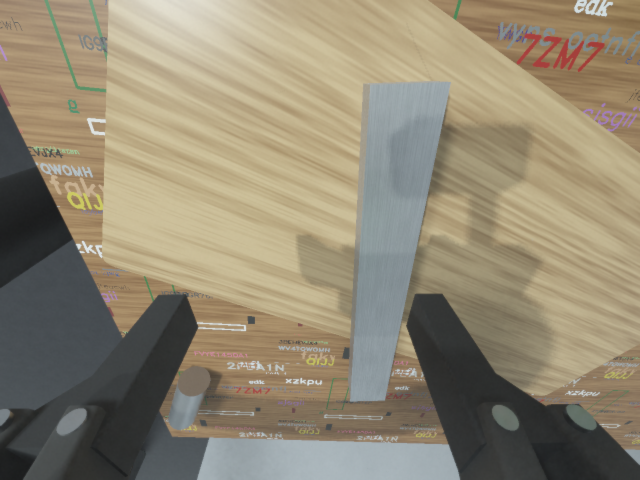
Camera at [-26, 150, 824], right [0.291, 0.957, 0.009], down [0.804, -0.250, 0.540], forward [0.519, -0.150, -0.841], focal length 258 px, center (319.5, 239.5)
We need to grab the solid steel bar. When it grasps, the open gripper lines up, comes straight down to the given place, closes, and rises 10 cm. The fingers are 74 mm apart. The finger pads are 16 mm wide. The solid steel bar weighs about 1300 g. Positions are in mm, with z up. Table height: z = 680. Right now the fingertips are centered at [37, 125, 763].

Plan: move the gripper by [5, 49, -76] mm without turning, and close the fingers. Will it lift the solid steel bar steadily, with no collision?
No.

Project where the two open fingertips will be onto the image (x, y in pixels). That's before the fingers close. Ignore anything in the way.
[327, 196] and [456, 196]

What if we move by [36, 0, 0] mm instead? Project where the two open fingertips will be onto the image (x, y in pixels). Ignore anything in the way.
[240, 369] and [419, 368]

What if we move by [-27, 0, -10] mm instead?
[159, 233] and [391, 232]
